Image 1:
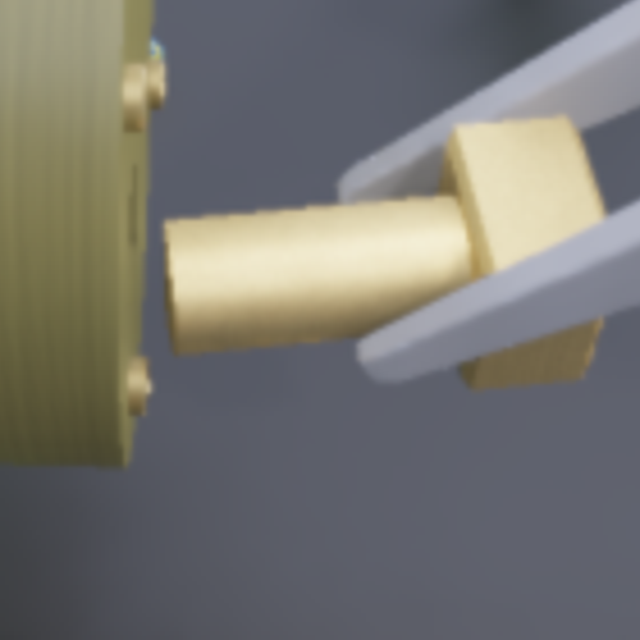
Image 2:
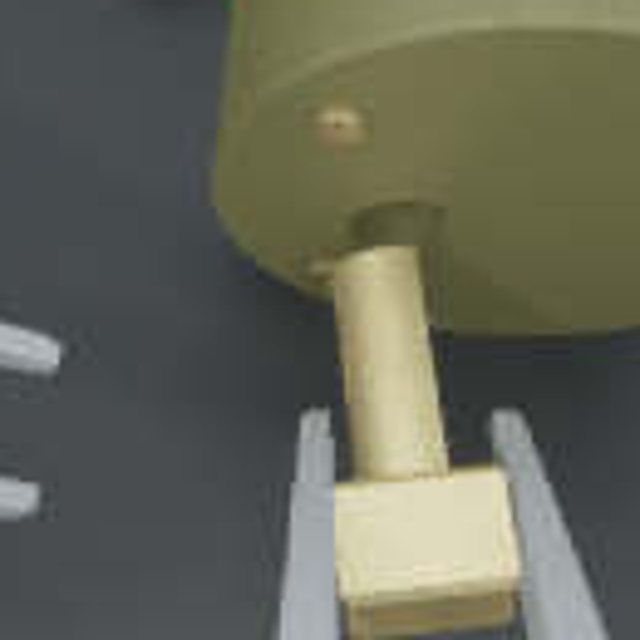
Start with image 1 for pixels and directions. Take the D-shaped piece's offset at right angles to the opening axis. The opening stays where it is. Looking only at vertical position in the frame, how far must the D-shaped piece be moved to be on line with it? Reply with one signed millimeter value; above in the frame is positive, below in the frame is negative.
+4.9 mm
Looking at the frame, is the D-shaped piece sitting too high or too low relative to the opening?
Too low
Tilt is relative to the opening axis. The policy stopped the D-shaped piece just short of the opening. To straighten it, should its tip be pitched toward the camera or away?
Its tip should be pitched away from the camera.
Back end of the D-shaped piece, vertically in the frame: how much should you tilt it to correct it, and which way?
7°, down
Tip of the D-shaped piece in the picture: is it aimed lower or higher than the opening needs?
lower
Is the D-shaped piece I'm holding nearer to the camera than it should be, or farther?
It's farther than it should be.
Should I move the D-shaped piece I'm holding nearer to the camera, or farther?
I should move it nearer.
